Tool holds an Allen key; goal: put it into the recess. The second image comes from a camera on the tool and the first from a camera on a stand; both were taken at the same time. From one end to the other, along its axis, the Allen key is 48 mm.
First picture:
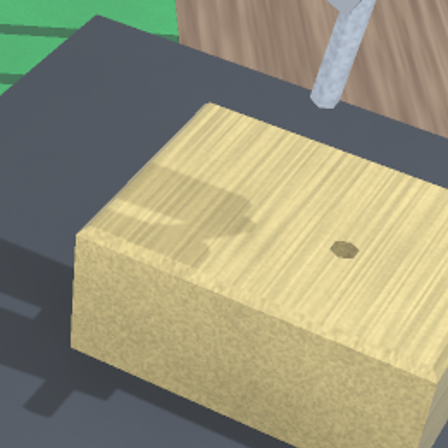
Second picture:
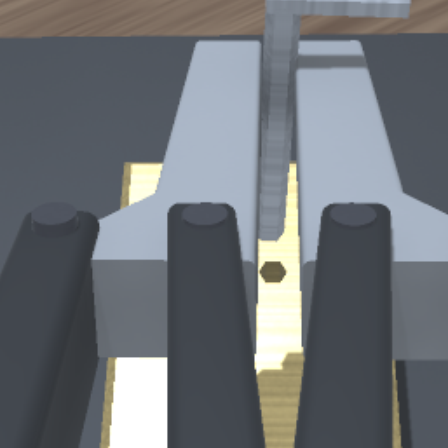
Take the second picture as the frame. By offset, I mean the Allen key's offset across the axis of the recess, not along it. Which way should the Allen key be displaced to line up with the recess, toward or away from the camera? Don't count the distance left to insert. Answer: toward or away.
away
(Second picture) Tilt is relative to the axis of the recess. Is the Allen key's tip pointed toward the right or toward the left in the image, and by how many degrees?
Toward the left, 3°
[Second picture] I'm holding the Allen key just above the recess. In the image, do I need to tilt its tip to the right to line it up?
Yes
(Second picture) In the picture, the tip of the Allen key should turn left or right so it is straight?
right
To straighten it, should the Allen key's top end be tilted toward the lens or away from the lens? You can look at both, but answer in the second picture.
Toward the lens, 9 degrees.
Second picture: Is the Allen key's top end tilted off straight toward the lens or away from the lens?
Away from the lens, 9 degrees.
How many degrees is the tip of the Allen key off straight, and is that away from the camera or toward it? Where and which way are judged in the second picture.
9°, toward the camera
